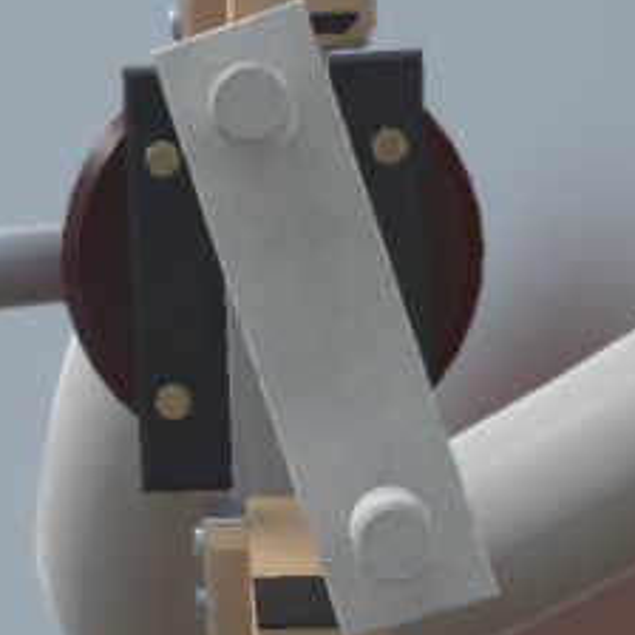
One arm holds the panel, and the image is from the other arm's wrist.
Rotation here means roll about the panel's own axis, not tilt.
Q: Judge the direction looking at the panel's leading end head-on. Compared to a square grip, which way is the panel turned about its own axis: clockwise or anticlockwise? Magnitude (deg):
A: Anticlockwise, 16°
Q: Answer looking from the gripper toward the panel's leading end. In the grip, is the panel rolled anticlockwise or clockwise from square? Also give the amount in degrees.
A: Clockwise, 16°
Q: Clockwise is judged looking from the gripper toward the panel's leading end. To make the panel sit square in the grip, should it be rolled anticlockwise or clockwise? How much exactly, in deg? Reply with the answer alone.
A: Anticlockwise, 16°
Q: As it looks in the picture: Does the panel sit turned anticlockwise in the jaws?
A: Yes
